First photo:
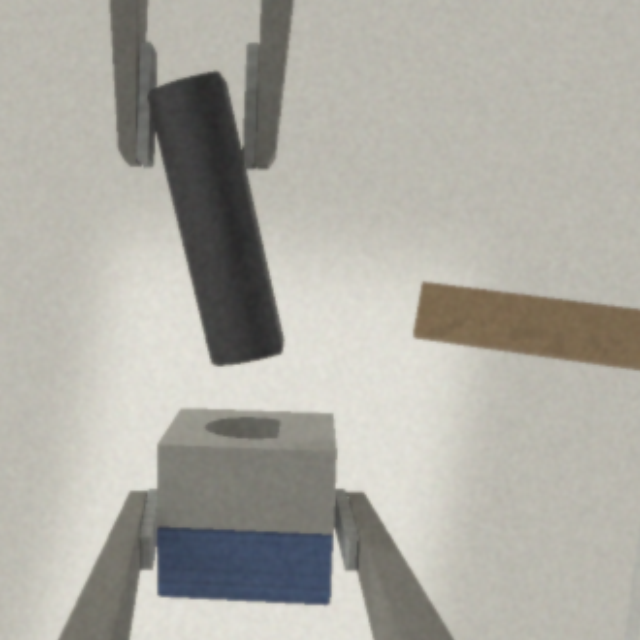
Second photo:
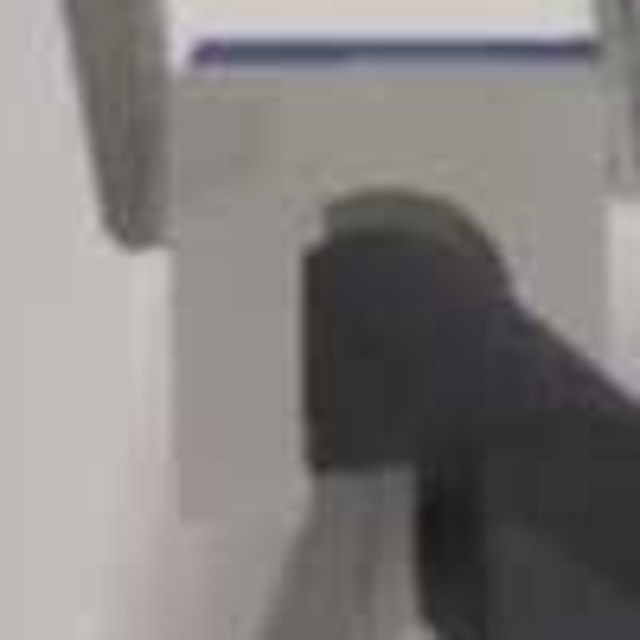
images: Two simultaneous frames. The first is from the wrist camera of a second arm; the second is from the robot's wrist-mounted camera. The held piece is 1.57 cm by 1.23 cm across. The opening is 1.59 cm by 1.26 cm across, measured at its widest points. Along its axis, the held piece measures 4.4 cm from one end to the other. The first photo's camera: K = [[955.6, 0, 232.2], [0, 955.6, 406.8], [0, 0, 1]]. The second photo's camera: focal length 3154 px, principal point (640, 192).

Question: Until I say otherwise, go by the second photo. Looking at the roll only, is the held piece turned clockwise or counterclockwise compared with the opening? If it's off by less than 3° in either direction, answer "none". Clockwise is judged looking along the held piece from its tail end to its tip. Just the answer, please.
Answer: none
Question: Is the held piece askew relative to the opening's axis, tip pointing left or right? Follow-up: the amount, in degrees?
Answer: 14° left
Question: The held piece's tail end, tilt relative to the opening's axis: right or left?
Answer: Right
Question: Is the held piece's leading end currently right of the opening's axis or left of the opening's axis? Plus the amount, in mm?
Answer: 0.6 mm left
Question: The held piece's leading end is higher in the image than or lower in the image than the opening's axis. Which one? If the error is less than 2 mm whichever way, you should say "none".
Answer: none
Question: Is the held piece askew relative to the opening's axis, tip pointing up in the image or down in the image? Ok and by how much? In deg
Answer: 0°
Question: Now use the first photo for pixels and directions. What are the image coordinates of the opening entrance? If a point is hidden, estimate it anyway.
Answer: (252, 427)
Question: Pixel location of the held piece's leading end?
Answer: (257, 353)
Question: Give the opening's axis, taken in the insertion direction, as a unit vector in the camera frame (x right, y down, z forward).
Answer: [-0.02, 0.98, 0.21]
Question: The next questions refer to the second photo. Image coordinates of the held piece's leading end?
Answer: (374, 353)
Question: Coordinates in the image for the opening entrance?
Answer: (389, 309)
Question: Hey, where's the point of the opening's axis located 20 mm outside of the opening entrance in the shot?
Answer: (382, 389)
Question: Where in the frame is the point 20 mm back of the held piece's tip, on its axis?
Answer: (455, 438)
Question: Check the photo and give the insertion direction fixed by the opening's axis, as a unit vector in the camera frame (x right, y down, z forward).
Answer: [-0.06, -0.19, 0.98]
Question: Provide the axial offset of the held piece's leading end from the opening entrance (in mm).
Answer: 12.6
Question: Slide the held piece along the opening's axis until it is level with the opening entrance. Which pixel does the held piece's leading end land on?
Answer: (379, 305)
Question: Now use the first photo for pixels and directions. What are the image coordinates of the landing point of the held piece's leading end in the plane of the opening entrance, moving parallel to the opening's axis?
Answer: (255, 428)
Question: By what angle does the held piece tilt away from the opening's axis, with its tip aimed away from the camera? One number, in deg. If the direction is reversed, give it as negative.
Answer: -1
